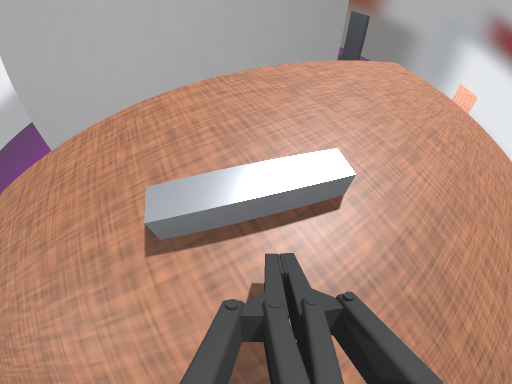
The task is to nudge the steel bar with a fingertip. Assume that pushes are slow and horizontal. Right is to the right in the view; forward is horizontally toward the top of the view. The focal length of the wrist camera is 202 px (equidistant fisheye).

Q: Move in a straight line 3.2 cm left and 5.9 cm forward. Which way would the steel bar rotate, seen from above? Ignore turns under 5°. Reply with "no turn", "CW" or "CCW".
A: CW

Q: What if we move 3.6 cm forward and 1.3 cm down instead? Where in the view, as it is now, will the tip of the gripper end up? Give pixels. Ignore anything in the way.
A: (273, 220)

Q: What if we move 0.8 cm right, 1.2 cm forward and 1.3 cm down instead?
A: (287, 252)
